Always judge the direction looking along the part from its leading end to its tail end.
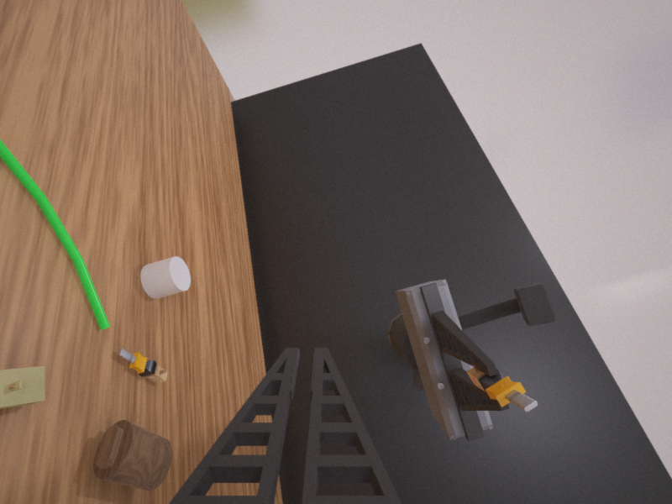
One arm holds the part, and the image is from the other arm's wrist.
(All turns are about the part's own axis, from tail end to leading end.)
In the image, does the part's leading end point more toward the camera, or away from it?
toward

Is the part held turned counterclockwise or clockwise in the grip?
counterclockwise
